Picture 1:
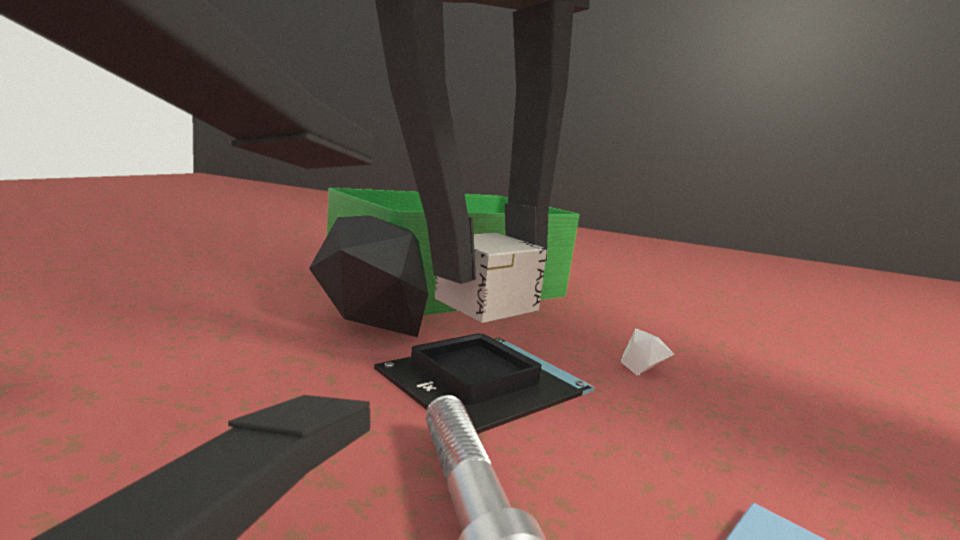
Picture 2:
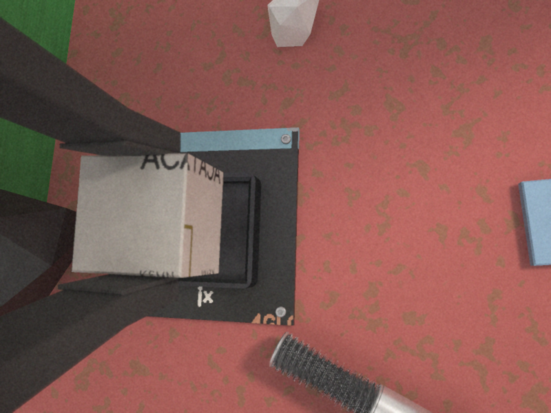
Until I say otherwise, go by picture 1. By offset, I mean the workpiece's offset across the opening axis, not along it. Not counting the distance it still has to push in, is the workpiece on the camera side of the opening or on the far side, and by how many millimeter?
On the camera side, 1.7 mm.
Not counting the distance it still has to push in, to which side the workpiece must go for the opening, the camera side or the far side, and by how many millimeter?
To the far side, 1.7 mm.
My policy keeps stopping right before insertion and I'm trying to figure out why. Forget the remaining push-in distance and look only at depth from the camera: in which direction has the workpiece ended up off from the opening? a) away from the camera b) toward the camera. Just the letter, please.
b
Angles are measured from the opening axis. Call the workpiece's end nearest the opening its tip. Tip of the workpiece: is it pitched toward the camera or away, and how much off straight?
Away, 2°
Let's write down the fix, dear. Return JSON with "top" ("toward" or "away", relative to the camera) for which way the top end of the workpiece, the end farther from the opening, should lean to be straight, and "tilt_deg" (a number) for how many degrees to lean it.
{"top": "away", "tilt_deg": 2}
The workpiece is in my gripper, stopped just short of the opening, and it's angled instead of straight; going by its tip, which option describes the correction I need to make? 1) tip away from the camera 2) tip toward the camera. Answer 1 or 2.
2
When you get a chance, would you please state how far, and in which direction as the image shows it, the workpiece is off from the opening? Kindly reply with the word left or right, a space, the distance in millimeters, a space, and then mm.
right 1.8 mm
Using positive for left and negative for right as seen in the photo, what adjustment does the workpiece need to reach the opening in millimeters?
+1.8 mm
